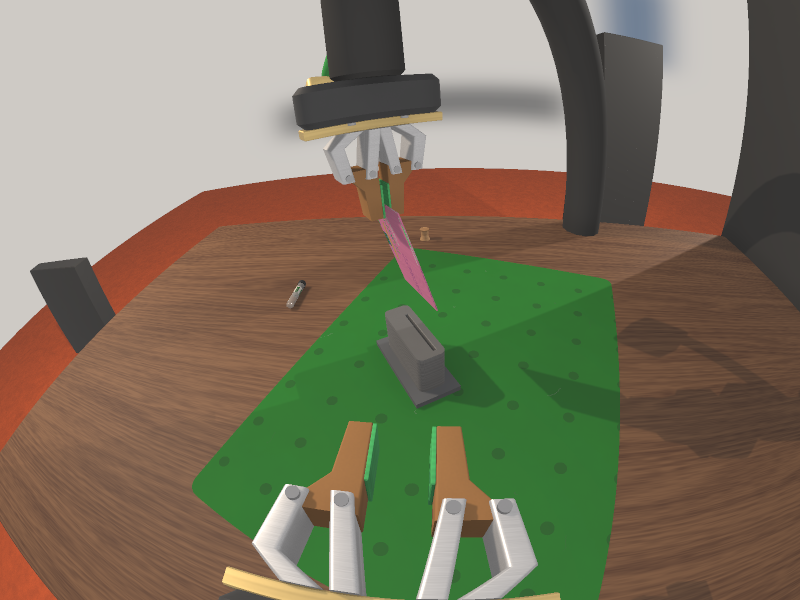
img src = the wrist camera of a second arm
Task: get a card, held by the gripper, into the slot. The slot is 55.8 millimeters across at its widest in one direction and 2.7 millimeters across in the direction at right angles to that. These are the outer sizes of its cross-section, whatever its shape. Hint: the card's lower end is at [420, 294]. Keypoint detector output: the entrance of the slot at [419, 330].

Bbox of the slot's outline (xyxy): [405, 313, 436, 350]
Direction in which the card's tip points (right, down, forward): [0.34, 0.70, 0.63]
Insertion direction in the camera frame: [0.09, 0.82, 0.57]
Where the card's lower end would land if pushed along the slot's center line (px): [422, 333]
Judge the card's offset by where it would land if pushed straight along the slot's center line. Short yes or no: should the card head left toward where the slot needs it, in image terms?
Yes
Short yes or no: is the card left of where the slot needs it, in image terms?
No
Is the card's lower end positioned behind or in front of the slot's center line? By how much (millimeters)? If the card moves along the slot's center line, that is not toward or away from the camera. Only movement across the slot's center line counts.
In front, 4 mm
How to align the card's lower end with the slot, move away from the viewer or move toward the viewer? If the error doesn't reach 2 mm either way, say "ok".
Away
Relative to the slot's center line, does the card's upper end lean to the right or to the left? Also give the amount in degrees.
Left, 14.9°
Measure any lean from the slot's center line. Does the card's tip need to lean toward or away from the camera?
It needs to lean toward the camera.
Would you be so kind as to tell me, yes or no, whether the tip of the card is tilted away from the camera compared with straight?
Yes
